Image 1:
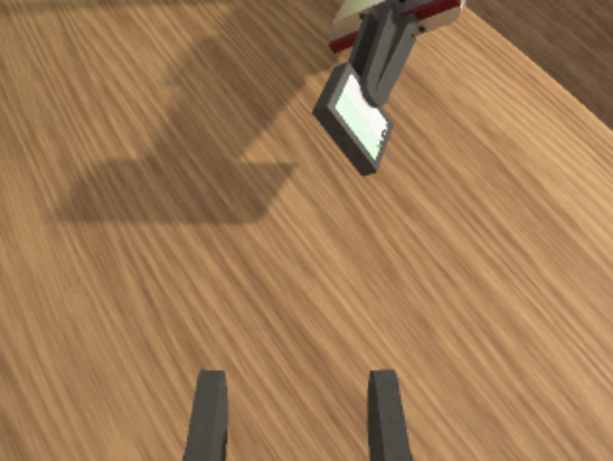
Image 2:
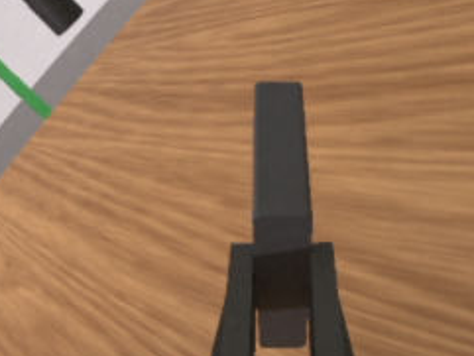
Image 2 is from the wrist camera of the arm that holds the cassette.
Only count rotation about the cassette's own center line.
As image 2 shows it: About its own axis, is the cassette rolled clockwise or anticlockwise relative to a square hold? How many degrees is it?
0°
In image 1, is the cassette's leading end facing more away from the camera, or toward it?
Toward
